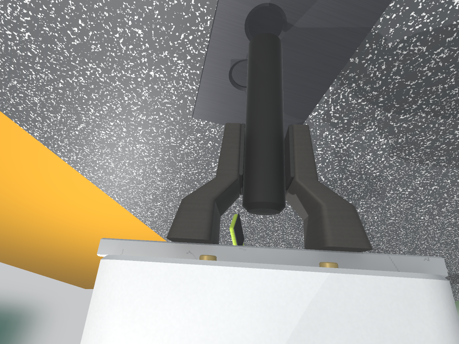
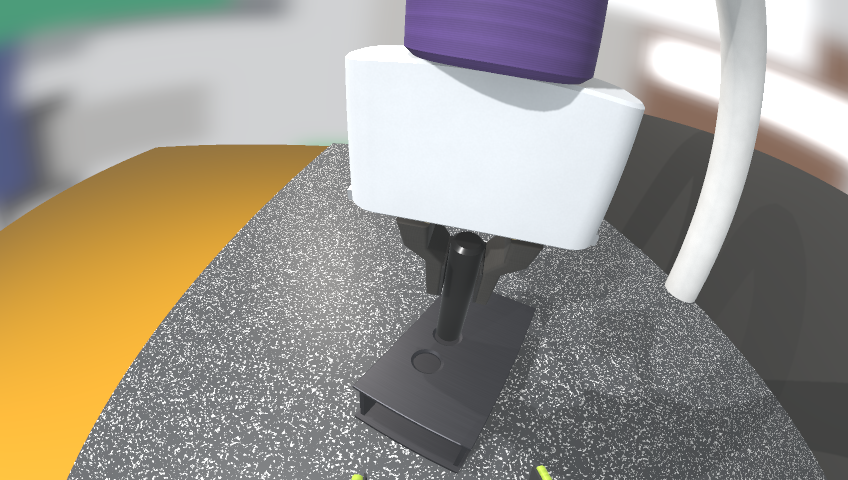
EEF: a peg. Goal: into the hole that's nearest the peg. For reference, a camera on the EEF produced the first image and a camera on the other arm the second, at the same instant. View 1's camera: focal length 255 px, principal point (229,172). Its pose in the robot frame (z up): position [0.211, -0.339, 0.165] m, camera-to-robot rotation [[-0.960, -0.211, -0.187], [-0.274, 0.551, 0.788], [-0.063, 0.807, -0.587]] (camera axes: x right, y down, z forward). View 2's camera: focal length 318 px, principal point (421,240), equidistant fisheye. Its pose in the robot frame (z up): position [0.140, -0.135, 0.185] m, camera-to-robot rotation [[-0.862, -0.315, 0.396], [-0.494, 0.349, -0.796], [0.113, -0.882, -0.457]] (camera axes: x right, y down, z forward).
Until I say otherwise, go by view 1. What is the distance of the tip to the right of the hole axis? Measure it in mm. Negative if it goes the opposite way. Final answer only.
-0.6
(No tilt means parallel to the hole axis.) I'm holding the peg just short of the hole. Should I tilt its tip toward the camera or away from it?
Away from the camera.
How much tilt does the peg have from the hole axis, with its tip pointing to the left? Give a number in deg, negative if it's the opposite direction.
-2
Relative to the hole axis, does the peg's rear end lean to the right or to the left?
left
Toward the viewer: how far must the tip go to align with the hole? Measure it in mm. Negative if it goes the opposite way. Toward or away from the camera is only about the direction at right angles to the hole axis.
4.7
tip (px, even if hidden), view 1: (265,44)
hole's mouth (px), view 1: (265,26)
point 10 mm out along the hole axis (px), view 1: (266,36)
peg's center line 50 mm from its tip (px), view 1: (264,136)
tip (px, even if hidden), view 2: (448,332)
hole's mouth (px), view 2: (447,335)
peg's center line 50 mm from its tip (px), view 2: (459,283)
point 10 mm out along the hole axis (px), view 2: (450,324)
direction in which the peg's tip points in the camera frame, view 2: [-0.05, 0.73, 0.68]
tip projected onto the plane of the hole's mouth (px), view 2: (446,339)
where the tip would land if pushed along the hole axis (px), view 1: (264,36)
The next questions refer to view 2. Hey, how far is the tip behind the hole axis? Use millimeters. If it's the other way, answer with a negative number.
-4.7
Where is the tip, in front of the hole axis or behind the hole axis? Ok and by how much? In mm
in front, 4.7 mm
